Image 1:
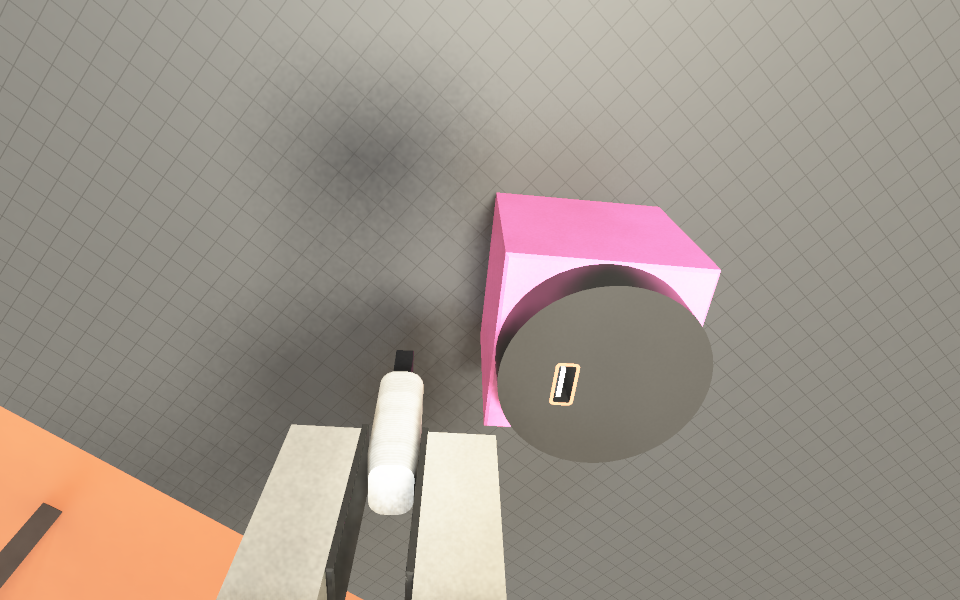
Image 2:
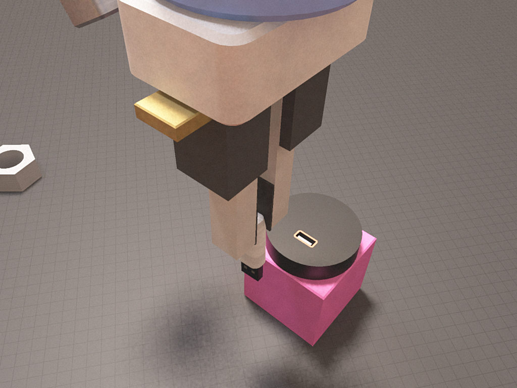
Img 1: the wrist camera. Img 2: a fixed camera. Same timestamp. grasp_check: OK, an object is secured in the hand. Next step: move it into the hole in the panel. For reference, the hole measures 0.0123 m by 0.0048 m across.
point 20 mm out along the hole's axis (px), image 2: [309, 216]
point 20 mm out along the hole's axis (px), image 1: [577, 433]
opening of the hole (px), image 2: [305, 238]
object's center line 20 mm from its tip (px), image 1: [399, 416]
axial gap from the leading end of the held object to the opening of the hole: 0.006 m
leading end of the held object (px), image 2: [252, 273]
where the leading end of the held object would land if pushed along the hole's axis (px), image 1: [406, 357]
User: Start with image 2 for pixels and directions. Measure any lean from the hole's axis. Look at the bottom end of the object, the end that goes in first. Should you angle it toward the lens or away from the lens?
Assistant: away
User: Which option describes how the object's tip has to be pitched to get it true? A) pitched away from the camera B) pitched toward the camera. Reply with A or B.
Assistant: A
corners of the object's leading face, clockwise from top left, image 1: [396, 349], [414, 350], [412, 390], [395, 389]
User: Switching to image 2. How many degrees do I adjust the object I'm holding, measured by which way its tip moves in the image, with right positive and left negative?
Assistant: -2.1°
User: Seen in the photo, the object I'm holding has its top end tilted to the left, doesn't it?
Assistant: Yes
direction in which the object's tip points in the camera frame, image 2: [0.00, 0.75, 0.66]
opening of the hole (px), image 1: [564, 384]
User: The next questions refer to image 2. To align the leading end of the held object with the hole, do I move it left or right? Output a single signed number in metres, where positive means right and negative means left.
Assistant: 0.029
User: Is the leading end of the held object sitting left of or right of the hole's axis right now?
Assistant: left
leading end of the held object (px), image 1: [404, 370]
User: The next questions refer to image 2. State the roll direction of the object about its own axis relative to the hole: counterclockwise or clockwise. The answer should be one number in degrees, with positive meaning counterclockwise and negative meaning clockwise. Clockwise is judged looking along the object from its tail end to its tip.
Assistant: 0.6
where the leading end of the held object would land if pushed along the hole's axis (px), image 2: [251, 279]
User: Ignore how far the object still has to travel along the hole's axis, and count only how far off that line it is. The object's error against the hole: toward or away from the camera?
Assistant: Toward
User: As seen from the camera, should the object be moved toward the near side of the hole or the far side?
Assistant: far
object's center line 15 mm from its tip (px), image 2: [251, 255]
